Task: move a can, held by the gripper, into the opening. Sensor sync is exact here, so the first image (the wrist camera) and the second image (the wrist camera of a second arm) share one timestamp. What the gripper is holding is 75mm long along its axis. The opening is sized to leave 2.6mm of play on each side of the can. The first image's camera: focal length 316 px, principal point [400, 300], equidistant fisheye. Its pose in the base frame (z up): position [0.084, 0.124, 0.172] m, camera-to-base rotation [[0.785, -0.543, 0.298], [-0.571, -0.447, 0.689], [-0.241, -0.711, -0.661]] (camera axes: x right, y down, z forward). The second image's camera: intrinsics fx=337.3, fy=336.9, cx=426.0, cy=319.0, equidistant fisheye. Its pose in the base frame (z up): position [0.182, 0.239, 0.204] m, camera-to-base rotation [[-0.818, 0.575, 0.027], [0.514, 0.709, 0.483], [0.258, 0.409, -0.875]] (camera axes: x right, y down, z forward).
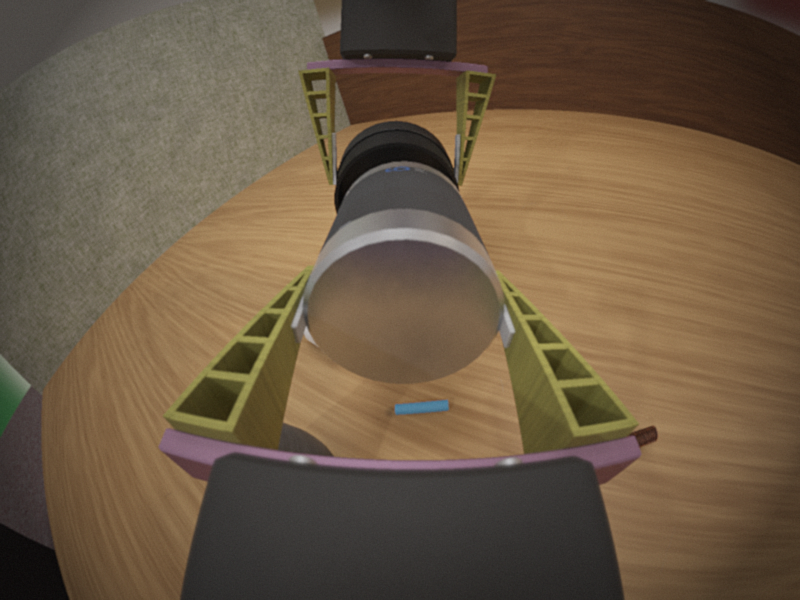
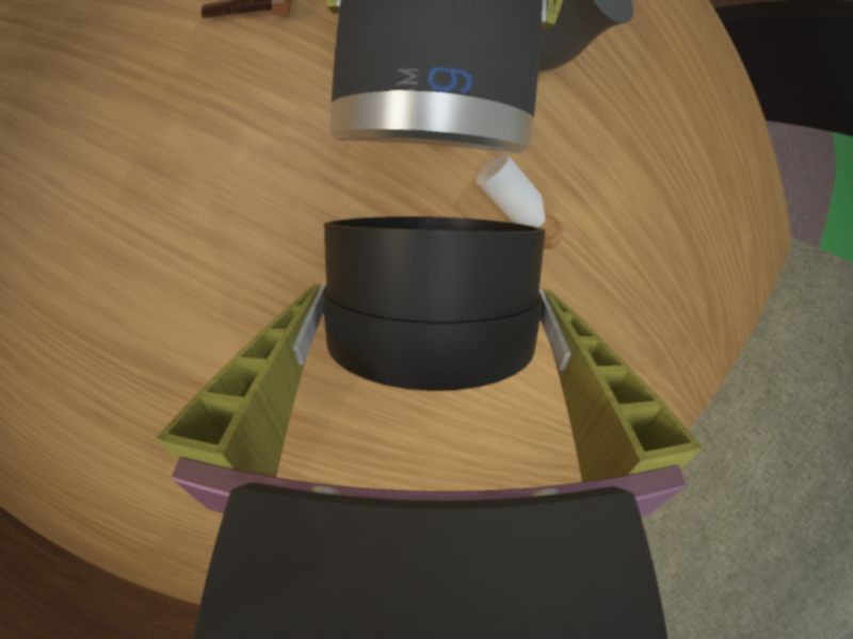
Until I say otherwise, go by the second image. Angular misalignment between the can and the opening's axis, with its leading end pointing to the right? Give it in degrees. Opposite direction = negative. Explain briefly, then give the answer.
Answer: Leading end at [430, 142]
50 mm back along its center line: [441, 2]
If it were straight, that would be at [433, 11]
The difference has a component of 8.2 px to the right
At about 3.1 px/mm, that's 8.2 / 3.1 = 2.6 mm
Its tail end leans asin(2.6 / 50) = 3° that way, so its leading end points to the left
Final answer: -3
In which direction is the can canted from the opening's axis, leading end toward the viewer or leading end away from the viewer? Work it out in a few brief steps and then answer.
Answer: If it were straight, the can would be seen about 100° from end-on
It's seen about 92° from end-on
Its tail end leans 100 - 92 = 8° toward the viewer, so its leading end points away from the viewer
Final answer: Away
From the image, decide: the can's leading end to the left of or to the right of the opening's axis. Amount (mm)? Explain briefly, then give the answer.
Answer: Leading end at [430, 142], opening at [434, 221]
Gap along the axis ≈ 25.9 mm
Pushed straight in, it lands at [428, 221]
Its miss has a component of 6.6 px to the left
Scale that way ≈ 3.07 px/mm
Offset = 6.6 / 3.07 = 2.1 mm
Final answer: Left, 2.1 mm
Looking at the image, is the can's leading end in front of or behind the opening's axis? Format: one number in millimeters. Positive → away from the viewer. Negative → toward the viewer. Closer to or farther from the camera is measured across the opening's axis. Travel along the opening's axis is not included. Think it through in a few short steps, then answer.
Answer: The second image: leading end at [430, 142], opening at [434, 221]
The first image: leading end at [403, 221], opening at [397, 202]
Let g be the gap along the axis, d the offset away from the second image's camera, and s the offset to the right in the second image
s ≈ -2.1 mm
In the second image it looks 25.6 mm out along the axis: 1.0 g + 0.06 d = 25.6
In the first image it looks 9.9 mm out along the axis: 0.49 g + 0.87 d - 0.08 s = 9.9
Solving: g = 25.8 mm, d = -3.3 mm
Final answer: -3.3
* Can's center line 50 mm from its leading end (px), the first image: [403, 278]
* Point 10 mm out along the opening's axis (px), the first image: [397, 211]
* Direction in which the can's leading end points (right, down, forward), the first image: [0.01, -0.62, 0.78]
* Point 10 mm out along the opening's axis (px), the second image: [435, 191]
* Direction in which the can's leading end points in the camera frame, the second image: [-0.07, 0.88, 0.47]
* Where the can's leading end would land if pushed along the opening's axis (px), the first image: [401, 197]
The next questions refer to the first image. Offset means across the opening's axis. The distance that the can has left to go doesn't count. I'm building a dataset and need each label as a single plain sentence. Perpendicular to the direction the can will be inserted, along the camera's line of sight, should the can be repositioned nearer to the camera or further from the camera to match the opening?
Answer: It should be repositioned further from the camera.
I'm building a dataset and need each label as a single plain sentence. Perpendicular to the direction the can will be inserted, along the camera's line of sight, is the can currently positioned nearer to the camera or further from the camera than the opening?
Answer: It is positioned nearer to the camera.
